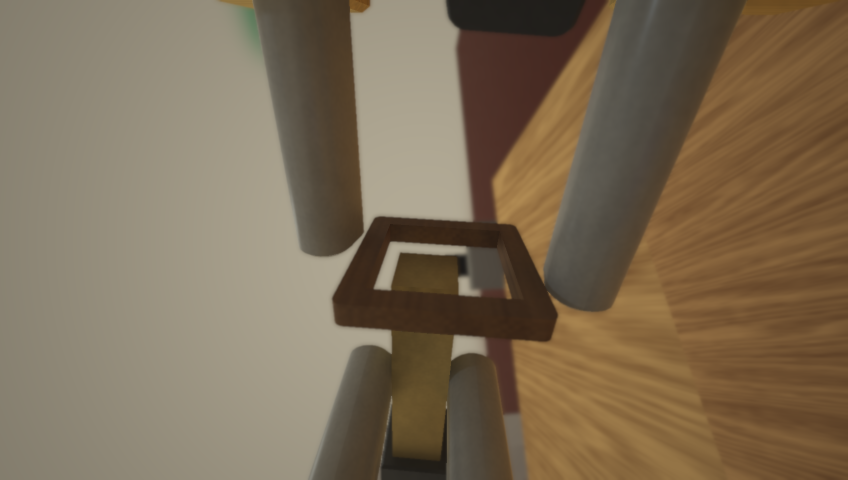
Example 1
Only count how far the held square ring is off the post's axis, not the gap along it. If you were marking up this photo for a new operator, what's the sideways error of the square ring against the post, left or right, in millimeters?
Right, 3 mm
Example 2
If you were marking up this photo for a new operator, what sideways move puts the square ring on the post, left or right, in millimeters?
Left, 3 mm
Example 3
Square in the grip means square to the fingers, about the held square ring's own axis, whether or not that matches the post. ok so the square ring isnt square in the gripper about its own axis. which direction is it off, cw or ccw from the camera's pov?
ccw
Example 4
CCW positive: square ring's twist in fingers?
+12°
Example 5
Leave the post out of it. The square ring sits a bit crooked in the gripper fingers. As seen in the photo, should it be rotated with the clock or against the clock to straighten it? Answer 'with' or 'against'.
with
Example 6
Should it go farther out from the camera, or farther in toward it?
Farther out from the camera, 2 mm.
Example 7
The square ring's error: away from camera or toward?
Toward the camera.
